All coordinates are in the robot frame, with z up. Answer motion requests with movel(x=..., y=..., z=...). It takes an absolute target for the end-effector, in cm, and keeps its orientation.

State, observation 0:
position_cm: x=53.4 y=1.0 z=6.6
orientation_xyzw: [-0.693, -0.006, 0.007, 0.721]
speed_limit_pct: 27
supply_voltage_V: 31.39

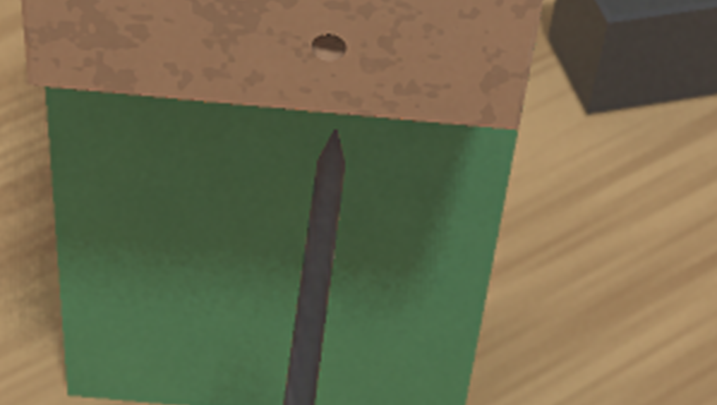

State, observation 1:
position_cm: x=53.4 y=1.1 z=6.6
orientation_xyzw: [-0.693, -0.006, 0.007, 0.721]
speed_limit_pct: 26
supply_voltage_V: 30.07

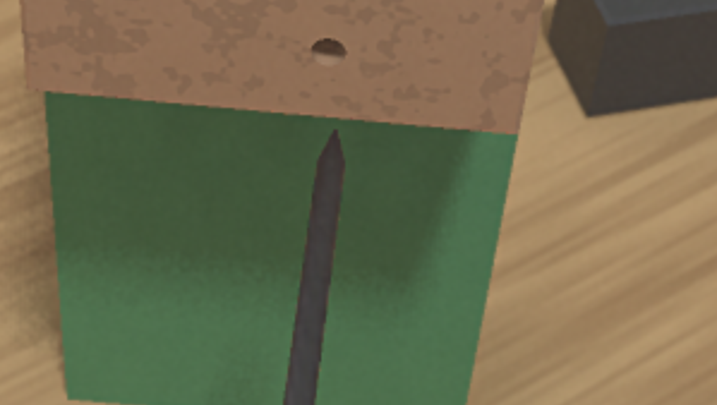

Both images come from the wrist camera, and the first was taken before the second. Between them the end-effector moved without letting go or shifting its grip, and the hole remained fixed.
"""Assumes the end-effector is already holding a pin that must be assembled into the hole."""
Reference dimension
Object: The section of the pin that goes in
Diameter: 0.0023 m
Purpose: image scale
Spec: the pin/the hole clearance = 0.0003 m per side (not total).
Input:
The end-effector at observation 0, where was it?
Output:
x=53.4 y=1.0 z=6.6

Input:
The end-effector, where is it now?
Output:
x=53.4 y=1.1 z=6.6

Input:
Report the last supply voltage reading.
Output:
30.07 V

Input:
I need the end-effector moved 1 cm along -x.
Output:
movel(x=52.4, y=1.1, z=6.6)
